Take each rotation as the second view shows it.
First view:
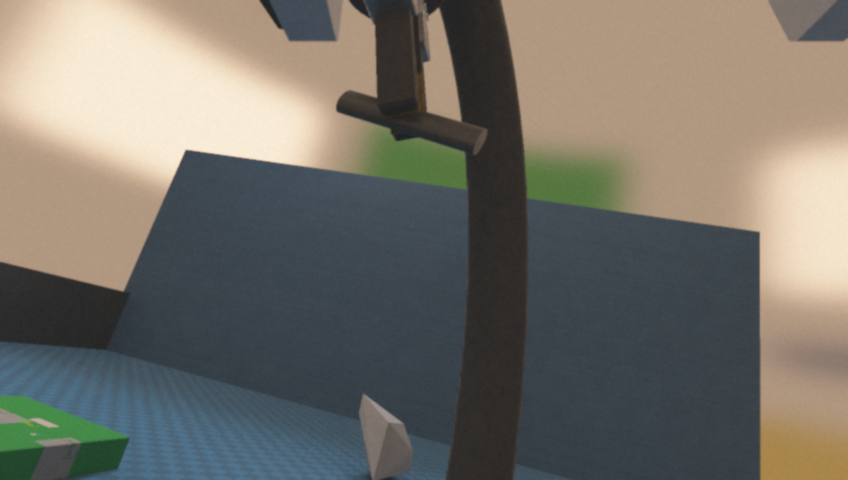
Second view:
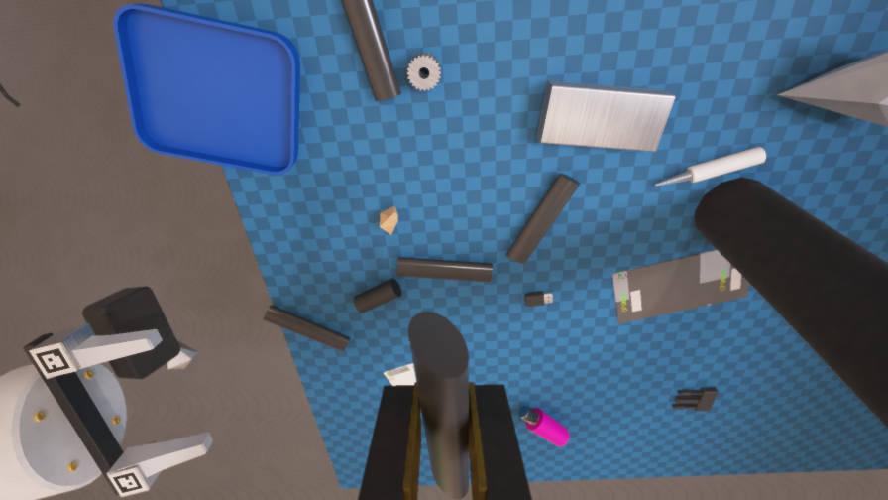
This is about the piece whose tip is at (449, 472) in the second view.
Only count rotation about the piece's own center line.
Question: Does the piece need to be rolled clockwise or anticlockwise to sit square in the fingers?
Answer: clockwise
